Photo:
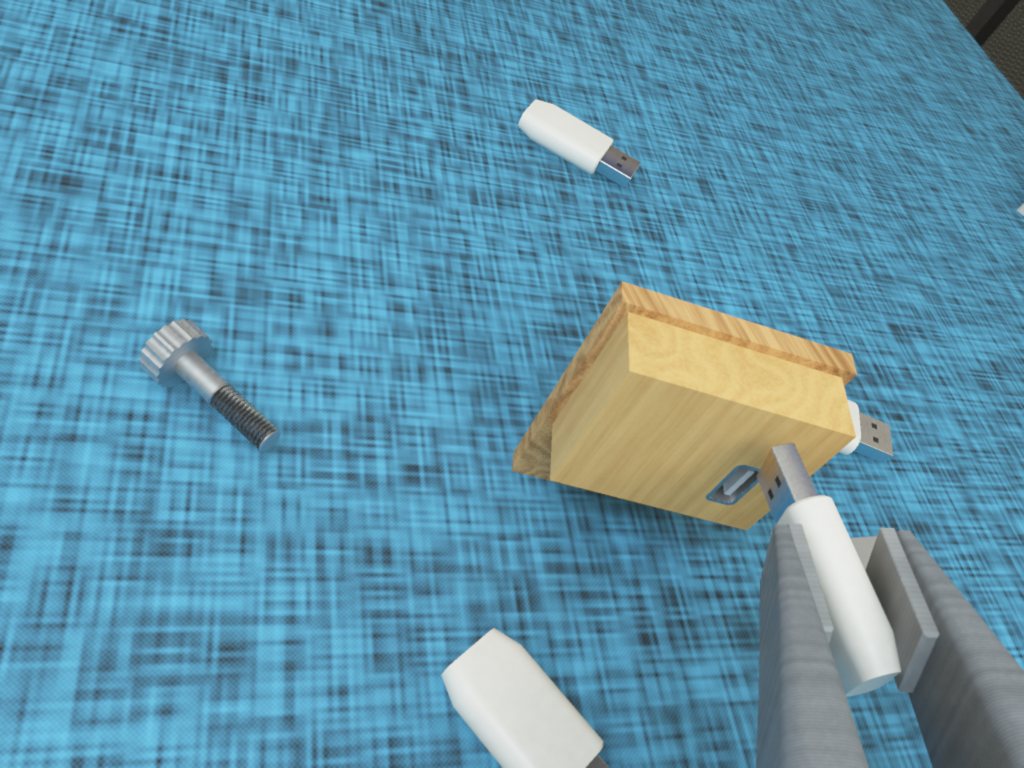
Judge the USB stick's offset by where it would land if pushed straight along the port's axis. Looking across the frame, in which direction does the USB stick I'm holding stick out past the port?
To the right.
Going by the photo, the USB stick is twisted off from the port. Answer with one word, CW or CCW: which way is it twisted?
CCW
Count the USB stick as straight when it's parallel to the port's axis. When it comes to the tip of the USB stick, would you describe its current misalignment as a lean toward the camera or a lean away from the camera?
Toward
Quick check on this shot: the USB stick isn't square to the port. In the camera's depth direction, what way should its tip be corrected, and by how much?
Away from the camera, 11.5°
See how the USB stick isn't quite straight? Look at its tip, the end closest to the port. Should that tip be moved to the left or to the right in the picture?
Right
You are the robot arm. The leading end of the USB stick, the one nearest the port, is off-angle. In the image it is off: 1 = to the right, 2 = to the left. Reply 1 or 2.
2
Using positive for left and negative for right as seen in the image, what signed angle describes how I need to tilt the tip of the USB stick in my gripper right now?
-13.1°
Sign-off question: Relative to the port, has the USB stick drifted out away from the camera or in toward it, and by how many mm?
In toward the camera, 13.5 mm
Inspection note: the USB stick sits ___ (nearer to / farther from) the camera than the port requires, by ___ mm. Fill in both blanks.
Nearer to, 13.5 mm
